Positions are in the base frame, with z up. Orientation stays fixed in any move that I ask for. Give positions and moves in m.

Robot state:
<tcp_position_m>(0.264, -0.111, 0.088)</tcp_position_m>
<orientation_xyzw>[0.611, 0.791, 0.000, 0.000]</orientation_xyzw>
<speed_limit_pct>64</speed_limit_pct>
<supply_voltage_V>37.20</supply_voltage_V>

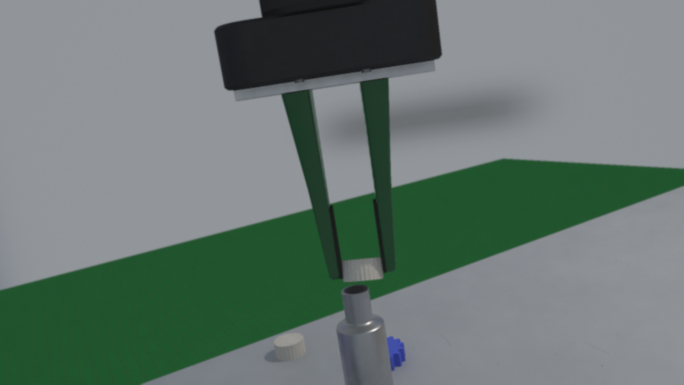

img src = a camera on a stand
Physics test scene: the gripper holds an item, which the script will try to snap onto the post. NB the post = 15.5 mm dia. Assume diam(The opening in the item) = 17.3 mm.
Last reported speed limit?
64%
